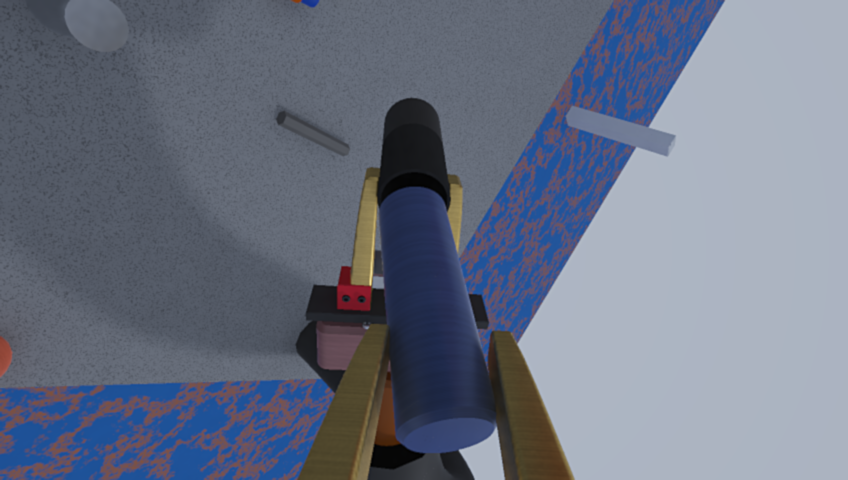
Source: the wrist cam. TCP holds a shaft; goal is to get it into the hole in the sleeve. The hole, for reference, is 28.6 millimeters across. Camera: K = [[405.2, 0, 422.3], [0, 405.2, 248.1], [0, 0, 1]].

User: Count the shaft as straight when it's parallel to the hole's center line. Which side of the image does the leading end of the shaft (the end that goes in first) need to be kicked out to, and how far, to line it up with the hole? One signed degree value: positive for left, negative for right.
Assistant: -5°
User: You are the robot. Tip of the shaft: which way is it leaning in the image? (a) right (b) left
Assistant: b
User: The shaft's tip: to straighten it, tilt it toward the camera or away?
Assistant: Away, by 5°.
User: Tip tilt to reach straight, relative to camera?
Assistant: 5° away from the camera.
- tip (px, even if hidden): (411, 210)
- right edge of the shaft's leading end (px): (440, 208)
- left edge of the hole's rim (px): (380, 201)
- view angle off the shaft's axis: 41 degrees
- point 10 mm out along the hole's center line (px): (414, 215)
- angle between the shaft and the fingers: 25 degrees
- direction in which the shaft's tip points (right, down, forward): [-0.13, -0.71, 0.69]
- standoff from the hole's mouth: 4 mm
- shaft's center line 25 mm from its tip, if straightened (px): (412, 250)
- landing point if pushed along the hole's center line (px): (411, 204)
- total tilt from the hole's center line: 7 degrees
